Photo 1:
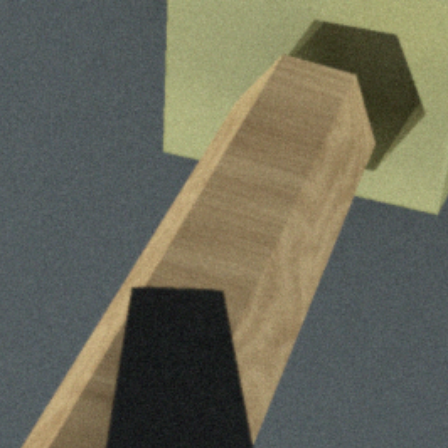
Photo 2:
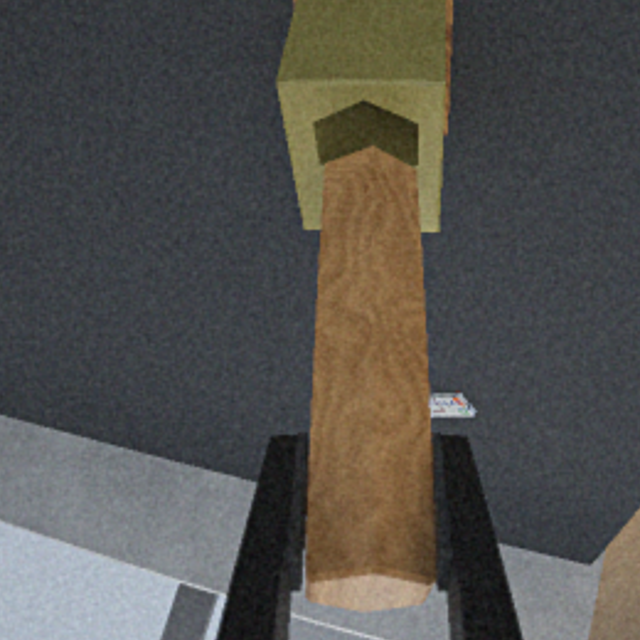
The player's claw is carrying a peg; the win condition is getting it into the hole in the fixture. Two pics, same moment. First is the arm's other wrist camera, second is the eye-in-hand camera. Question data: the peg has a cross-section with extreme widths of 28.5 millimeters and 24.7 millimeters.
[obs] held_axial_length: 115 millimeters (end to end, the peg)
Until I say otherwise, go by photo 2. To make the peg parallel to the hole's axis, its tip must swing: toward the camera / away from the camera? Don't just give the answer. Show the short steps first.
If it were straight, the peg would be seen about 47° from end-on
It's seen about 41° from end-on
Its tail end leans 47 - 41 = 6° toward the camera, so its tip points away from the camera
Final answer: Toward
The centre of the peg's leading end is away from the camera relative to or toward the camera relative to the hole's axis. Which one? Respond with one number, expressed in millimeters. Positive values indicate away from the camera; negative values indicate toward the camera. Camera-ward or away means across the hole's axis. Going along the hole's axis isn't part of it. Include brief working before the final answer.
Photo 2: tip at [368, 182], hole at [366, 143]
Photo 1: tip at [306, 119], hole at [345, 97]
Let g be the gap along the axis, d the offset away from photo 2's camera, and s the offset to the right in photo 2
s ≈ 1.6 mm
In photo 2 it looks 10.8 mm out along the axis: 0.69 g + 0.72 d = 10.8
In photo 1 it looks -3.3 mm across the axis (right is positive): -0.93 d + 0.38 s = -3.3
Solving: g = 11.3 mm, d = 4.2 mm
Final answer: 4.2
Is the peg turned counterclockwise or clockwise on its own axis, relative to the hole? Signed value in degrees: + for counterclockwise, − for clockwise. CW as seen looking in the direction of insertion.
-7
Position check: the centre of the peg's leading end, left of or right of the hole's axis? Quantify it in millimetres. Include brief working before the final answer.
Tip at [368, 182], hole at [366, 143]
Gap along the axis ≈ 11.2 mm
Pushed straight in, it lands at [371, 154]
Its miss has a component of 5.7 px right
Scale that way ≈ 3.55 px/mm
Offset = 5.7 / 3.55 = 1.6 mm
Final answer: Right, 1.6 mm
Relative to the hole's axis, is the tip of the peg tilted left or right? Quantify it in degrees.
Left, 4 degrees
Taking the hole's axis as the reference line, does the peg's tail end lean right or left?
Right
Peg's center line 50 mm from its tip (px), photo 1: [234, 261]
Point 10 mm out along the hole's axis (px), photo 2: [364, 168]
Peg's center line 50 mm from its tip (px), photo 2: [368, 324]
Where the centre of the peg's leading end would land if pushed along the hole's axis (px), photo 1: [323, 98]
